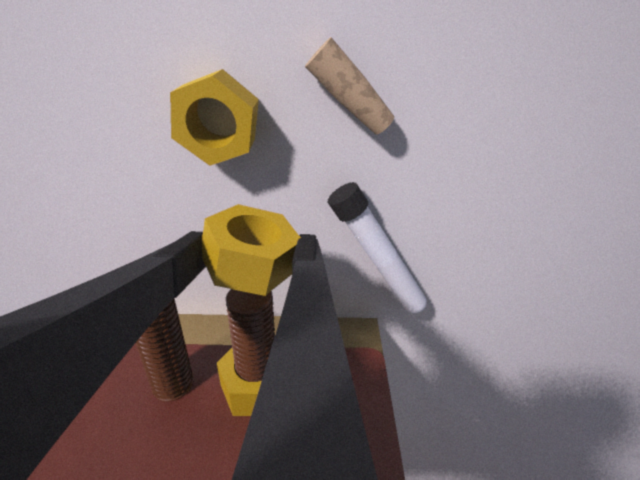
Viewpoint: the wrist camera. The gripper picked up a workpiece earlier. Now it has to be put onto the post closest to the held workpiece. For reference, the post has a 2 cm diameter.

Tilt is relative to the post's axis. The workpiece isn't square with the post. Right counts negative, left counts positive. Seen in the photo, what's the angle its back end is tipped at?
-13°
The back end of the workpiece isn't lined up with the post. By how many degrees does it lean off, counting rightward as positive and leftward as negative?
+13°
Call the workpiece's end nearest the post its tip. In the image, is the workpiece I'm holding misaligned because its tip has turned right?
No
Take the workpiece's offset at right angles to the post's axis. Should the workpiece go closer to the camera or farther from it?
Closer
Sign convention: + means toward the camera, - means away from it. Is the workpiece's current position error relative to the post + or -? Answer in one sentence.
The error is -.
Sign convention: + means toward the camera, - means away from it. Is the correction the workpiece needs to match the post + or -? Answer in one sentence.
The correction is +.
